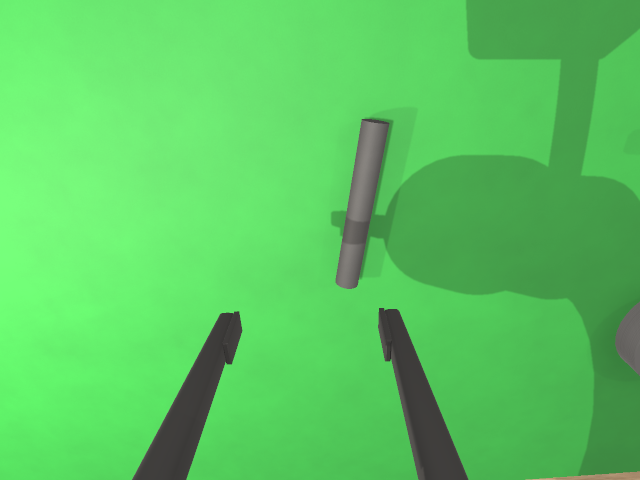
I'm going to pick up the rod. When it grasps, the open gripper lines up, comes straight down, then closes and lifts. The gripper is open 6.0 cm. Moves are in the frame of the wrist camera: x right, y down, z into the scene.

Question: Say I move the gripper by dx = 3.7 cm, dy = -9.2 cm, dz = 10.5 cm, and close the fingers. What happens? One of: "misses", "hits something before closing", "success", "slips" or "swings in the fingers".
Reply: success

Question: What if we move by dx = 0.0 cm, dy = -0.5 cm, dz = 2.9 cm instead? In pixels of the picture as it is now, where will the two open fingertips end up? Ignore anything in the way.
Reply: [253, 299] and [369, 296]

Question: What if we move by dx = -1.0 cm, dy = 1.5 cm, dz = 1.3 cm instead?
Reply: [226, 347] and [353, 344]

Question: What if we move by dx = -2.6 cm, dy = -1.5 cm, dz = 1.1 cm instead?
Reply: [192, 283] and [319, 280]
